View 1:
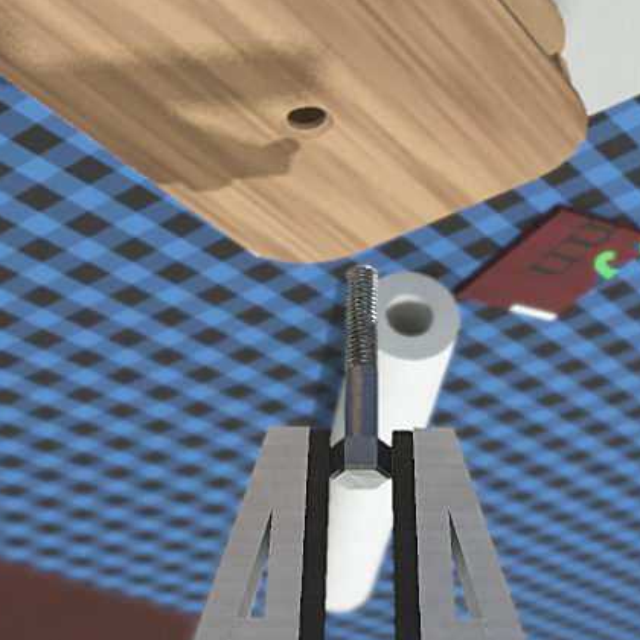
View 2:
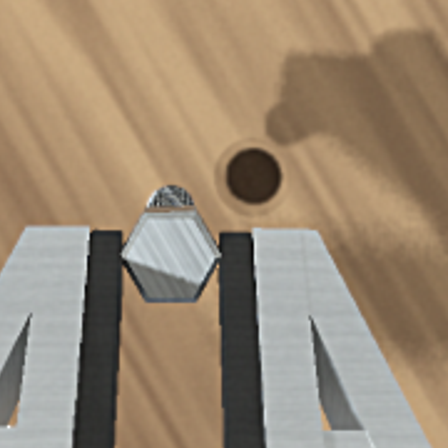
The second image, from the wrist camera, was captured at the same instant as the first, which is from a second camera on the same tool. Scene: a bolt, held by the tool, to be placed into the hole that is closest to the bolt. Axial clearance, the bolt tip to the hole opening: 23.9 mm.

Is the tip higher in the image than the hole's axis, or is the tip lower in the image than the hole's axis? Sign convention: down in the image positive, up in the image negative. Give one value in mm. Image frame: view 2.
0.3
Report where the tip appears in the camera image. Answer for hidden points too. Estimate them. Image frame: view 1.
(362, 272)
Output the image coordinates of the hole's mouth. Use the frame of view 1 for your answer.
(307, 123)
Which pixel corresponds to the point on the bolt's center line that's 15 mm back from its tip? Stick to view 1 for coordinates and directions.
(361, 382)
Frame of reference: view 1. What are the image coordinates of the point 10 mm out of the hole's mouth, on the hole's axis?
(313, 184)
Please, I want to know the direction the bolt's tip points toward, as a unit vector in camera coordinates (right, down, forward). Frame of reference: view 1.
[0.00, -0.80, 0.60]
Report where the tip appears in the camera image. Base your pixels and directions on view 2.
(171, 208)
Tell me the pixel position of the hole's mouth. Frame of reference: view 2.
(252, 177)
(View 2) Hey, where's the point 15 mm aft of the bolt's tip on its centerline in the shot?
(170, 234)
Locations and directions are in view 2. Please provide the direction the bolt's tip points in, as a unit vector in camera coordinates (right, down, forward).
[0.00, 0.04, 1.00]
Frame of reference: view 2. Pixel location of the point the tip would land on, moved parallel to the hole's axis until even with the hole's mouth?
(201, 180)
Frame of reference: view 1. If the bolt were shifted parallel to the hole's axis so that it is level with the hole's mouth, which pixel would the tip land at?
(342, 118)
